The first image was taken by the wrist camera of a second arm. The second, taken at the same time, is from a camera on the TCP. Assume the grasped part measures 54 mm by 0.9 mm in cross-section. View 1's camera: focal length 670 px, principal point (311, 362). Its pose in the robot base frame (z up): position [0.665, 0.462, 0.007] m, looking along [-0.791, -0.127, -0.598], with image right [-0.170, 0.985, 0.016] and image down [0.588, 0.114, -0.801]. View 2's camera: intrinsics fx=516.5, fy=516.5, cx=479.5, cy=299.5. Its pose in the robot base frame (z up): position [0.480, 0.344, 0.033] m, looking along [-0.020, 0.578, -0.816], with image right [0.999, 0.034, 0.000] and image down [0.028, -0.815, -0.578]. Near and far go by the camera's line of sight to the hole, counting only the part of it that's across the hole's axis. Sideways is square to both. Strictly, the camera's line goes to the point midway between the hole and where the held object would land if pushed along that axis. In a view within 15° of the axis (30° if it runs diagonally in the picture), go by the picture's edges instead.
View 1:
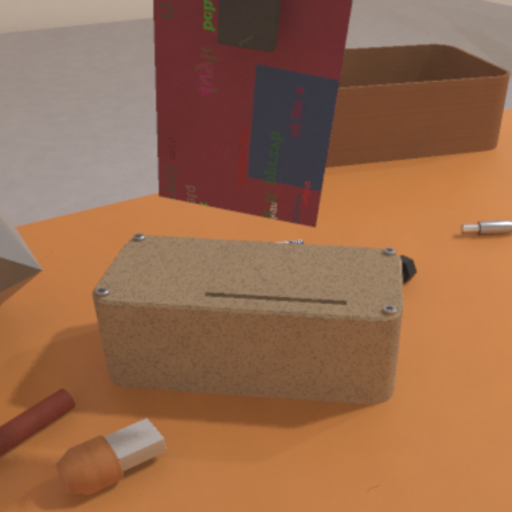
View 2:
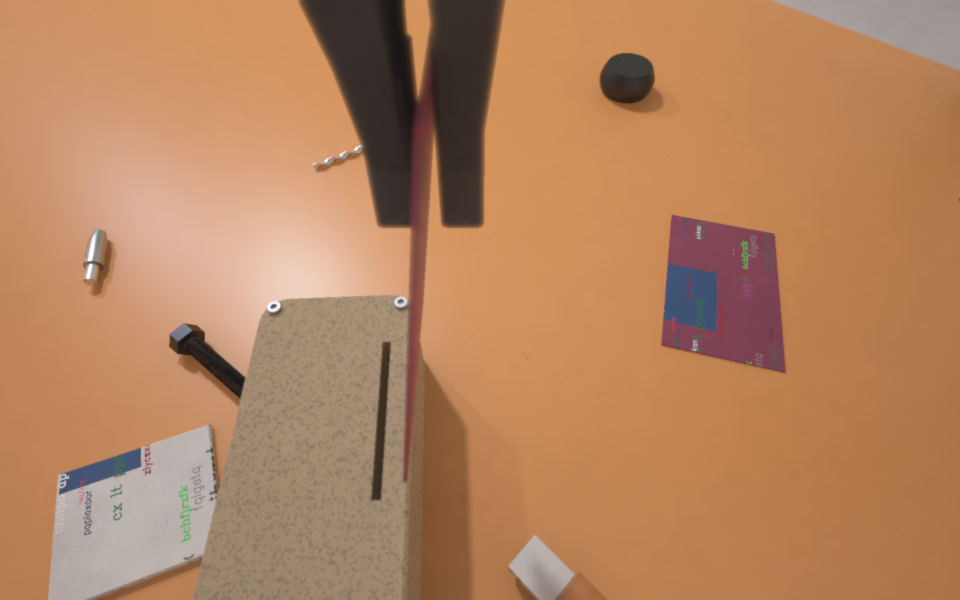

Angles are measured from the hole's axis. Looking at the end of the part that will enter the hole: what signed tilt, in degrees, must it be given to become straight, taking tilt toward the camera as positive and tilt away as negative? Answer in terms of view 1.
8.5°
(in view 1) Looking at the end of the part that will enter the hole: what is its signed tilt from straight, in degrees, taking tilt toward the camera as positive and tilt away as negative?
-8.5°
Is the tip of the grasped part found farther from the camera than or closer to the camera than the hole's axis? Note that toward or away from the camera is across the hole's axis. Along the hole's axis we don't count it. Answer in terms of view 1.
Closer
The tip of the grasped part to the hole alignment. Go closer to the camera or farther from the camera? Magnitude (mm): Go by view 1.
Farther, 13.7 mm
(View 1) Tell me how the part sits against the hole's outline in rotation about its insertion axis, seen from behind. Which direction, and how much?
Clockwise, 2.6 degrees
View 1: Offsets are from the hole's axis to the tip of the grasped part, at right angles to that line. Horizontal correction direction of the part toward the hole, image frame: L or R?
R
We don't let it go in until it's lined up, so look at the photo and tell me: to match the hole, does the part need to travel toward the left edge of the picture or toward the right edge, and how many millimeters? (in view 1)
Toward the right edge, 12.5 mm
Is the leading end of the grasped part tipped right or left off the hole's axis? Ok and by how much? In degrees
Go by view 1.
Left, 6.1 degrees
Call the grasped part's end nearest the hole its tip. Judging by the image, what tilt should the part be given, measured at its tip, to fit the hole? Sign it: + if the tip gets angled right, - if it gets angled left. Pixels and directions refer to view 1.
6.1°
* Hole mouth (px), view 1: (275, 298)
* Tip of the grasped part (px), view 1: (237, 211)
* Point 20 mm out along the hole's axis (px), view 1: (274, 252)
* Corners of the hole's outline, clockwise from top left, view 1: (205, 292), (346, 300), (346, 304), (203, 296)
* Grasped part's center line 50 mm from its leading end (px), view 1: (247, 60)
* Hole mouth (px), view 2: (381, 413)
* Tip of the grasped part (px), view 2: (414, 381)
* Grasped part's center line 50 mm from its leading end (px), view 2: (422, 231)
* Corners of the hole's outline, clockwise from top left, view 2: (382, 341), (391, 341), (381, 500), (370, 500)
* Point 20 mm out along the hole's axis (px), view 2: (371, 387)
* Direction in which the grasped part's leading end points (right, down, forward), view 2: [-0.12, 0.68, 0.72]
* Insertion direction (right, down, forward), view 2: [0.00, 0.58, 0.82]
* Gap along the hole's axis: 42.8 mm
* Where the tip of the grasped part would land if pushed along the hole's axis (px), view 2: (428, 440)
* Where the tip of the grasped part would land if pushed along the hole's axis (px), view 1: (243, 318)
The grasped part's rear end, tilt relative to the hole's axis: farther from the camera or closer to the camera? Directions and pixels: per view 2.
Farther
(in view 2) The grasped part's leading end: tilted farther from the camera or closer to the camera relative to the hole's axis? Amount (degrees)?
Closer, 4.8 degrees
